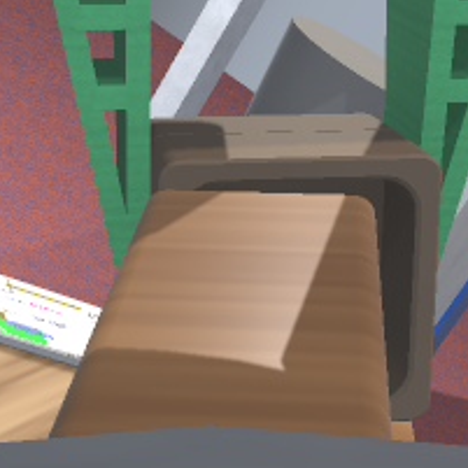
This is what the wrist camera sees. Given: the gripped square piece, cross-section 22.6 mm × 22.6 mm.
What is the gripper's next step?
Swing the gripped square piece's tail end 13 degrees right and 4 degrees up in the image, pivoting on its tip. Move the gripped square piece 7 mm right and 4 mm down in the image. Then slide it straight in.
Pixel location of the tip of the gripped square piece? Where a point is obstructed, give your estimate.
[258, 296]
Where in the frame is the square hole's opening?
[300, 297]
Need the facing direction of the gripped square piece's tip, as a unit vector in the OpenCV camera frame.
[0.08, -0.38, 0.92]
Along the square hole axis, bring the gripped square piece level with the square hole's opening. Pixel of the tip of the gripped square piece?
[240, 264]
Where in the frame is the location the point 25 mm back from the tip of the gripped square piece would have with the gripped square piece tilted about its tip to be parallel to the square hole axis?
[308, 381]
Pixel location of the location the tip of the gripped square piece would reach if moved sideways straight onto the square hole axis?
[323, 330]
